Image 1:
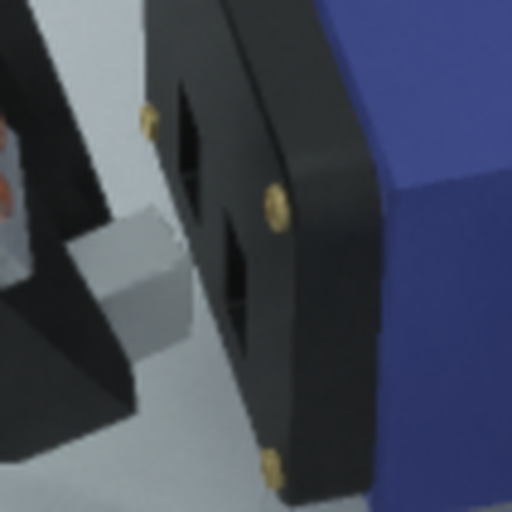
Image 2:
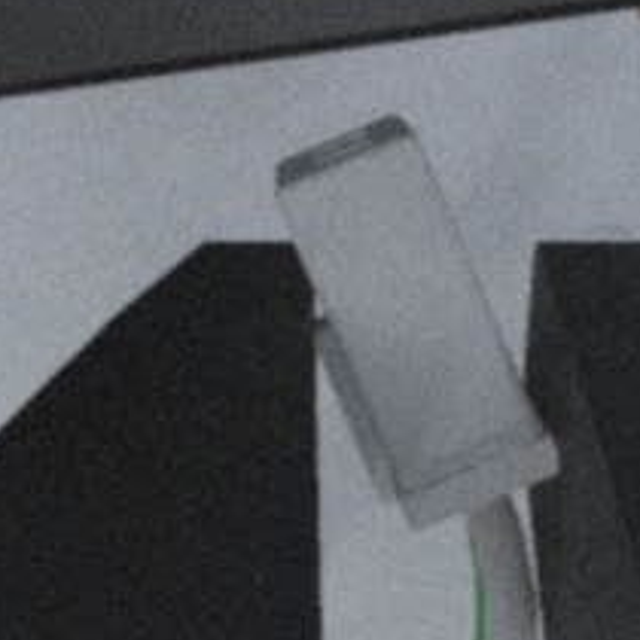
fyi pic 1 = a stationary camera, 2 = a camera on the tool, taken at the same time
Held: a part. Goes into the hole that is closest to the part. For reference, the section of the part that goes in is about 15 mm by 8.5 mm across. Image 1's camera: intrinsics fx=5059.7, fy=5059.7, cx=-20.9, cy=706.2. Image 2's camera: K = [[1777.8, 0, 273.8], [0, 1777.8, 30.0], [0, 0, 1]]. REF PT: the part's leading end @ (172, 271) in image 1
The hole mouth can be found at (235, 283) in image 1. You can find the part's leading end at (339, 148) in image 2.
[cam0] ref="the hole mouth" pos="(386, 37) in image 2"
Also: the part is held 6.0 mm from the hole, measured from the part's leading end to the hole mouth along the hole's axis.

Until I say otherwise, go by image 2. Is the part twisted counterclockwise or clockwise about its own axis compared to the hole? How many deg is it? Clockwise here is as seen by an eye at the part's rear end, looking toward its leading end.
6° clockwise
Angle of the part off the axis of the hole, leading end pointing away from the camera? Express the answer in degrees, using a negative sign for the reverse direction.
-2
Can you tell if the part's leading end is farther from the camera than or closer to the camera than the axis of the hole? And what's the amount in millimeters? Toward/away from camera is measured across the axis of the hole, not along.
0 mm
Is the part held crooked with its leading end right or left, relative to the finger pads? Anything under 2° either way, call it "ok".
left
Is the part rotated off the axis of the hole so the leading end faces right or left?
left
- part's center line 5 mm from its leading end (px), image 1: (131, 289)
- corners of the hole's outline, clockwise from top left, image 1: (224, 202), (247, 264), (245, 363), (224, 302)
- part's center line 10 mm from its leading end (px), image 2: (405, 305)
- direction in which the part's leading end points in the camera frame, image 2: [-0.39, -0.92, -0.02]
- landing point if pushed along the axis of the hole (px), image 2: (325, 46)
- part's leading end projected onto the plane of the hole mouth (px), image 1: (226, 260)
